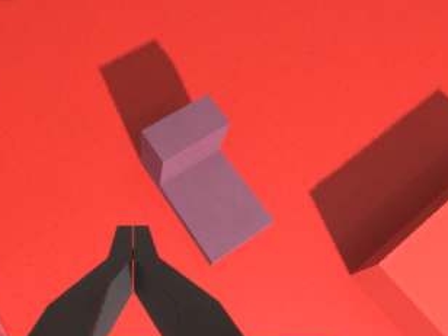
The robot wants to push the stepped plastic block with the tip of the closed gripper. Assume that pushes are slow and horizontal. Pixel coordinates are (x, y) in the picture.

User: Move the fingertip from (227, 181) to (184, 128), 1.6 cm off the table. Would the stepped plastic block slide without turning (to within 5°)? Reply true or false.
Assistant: false
